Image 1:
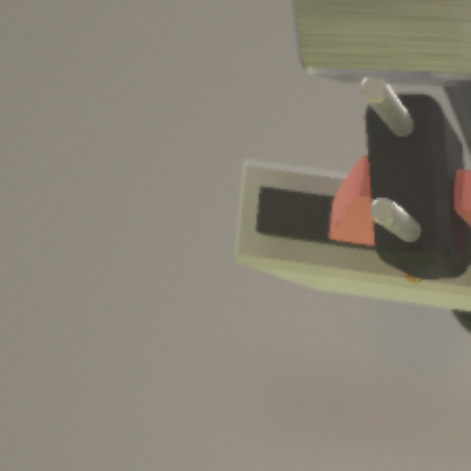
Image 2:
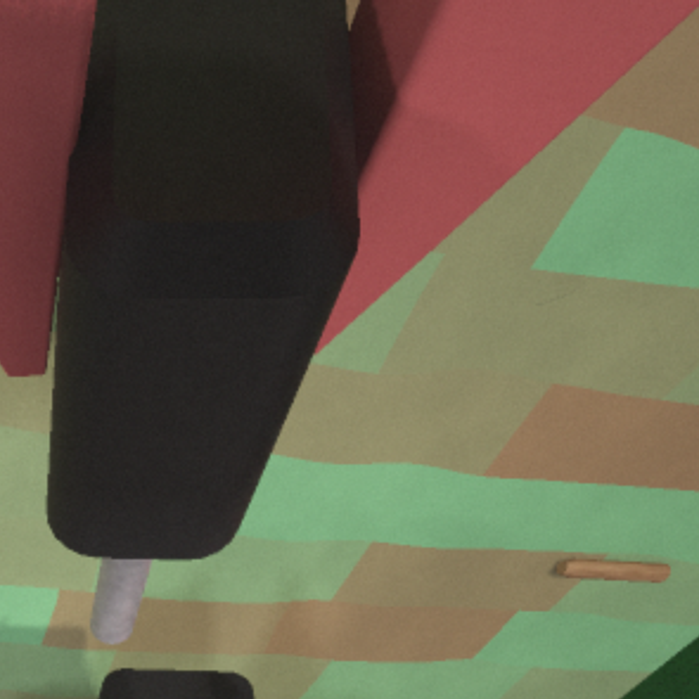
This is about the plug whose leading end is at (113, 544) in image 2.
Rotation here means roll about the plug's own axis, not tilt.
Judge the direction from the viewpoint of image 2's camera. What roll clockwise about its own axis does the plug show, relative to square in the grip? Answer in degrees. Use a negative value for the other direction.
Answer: 10
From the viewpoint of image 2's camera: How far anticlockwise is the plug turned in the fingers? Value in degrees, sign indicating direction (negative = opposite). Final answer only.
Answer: -10
